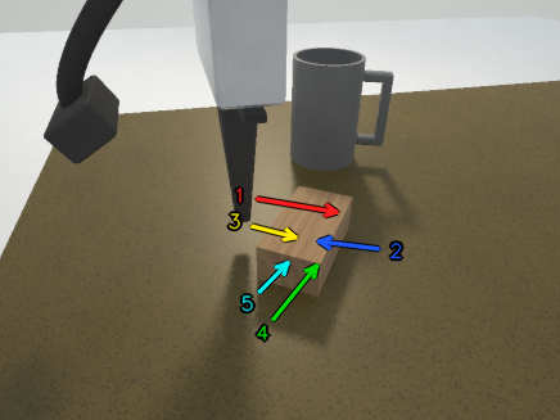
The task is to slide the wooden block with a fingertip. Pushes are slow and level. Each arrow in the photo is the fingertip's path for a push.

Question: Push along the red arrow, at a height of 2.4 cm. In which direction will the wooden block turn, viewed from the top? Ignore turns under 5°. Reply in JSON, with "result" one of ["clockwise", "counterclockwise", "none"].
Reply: {"result": "clockwise"}
